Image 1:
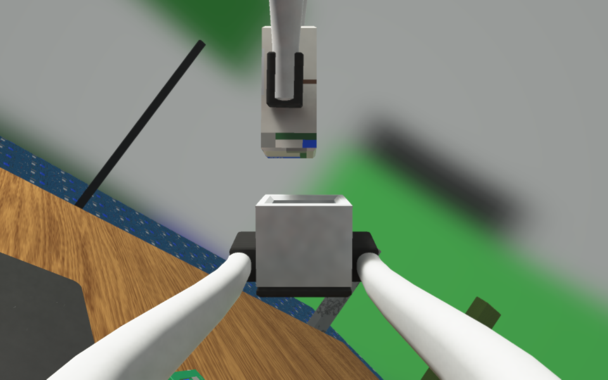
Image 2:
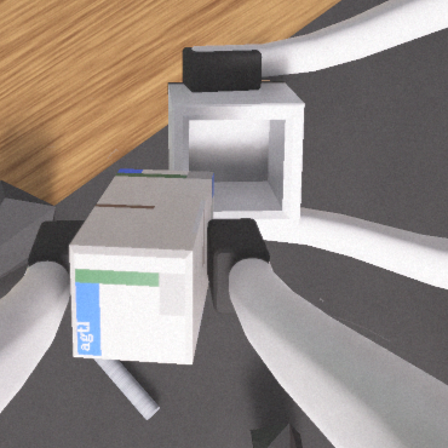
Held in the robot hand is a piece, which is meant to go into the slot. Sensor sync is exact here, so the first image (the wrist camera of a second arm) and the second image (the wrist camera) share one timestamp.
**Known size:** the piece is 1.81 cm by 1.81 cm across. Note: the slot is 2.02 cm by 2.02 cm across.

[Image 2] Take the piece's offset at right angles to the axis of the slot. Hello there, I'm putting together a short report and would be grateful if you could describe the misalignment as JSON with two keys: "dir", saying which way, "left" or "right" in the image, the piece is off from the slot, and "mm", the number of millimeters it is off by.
{"dir": "left", "mm": 15.9}
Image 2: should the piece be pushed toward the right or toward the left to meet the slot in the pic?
toward the right
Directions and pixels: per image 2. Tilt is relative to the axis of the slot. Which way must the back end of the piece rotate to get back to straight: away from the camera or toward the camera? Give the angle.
Away from the camera, 2°
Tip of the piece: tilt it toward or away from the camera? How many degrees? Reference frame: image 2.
Toward, 2°
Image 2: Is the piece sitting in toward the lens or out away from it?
out
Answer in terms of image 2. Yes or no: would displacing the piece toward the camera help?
Yes
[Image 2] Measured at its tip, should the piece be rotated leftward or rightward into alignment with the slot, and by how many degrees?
Leftward, 9°
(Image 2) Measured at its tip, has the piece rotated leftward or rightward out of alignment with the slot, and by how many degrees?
Rightward, 9°
